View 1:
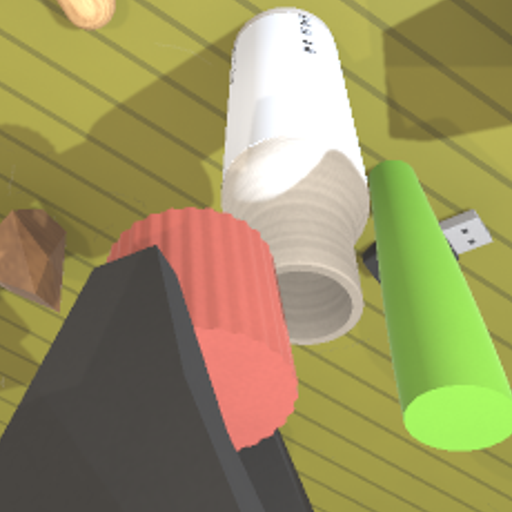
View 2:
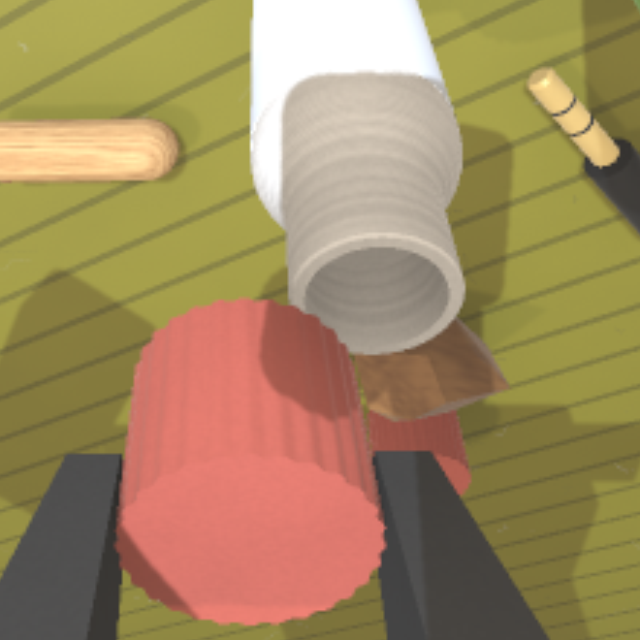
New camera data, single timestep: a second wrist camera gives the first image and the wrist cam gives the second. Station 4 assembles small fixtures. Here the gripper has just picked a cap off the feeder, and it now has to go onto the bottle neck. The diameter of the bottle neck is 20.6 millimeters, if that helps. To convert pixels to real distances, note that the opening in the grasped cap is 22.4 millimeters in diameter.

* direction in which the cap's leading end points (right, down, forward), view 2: [0.00, -0.50, 0.87]
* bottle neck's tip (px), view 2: (376, 299)
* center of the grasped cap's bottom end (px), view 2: (244, 383)
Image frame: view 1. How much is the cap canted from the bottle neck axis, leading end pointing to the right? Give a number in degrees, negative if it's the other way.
-7
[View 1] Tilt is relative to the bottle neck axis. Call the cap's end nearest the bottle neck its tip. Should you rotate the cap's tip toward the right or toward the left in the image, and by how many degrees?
Toward the right, 7°
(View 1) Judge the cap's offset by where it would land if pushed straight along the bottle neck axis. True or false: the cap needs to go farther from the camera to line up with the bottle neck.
True
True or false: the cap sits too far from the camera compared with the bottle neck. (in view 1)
False
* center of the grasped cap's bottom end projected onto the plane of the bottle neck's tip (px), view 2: (244, 371)
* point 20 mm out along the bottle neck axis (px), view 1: (309, 417)
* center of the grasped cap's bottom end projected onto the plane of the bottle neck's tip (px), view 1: (190, 263)
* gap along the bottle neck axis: 1.8 mm
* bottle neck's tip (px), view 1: (301, 306)
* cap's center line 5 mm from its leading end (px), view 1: (190, 295)
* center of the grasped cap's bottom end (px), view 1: (189, 272)
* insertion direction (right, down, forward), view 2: [0.04, -0.59, 0.80]
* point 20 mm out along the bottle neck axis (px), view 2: (399, 451)
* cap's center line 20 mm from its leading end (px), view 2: (249, 524)
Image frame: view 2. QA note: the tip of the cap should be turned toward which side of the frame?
Right
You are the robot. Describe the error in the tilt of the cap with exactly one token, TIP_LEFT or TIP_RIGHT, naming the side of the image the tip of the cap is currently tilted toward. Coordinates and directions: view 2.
TIP_LEFT
